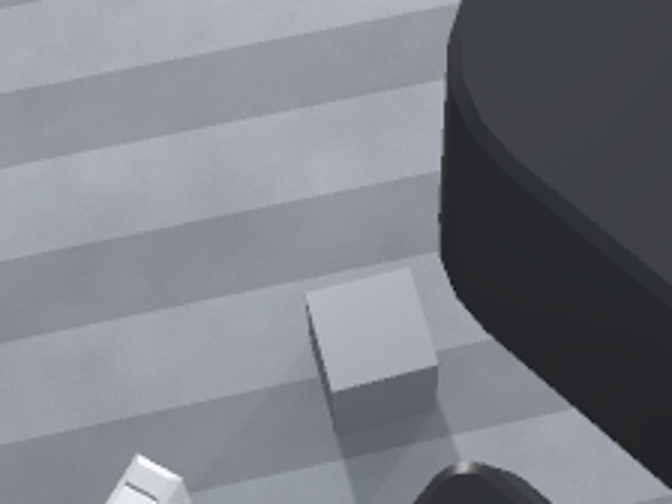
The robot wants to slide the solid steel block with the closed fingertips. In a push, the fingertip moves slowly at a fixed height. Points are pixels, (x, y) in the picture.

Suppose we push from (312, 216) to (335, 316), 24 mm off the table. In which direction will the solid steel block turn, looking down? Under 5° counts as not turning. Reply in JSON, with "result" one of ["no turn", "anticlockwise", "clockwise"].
{"result": "anticlockwise"}

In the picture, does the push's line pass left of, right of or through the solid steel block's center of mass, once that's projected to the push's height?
Left of it

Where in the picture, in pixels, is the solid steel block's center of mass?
(371, 353)

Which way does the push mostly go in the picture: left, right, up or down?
down
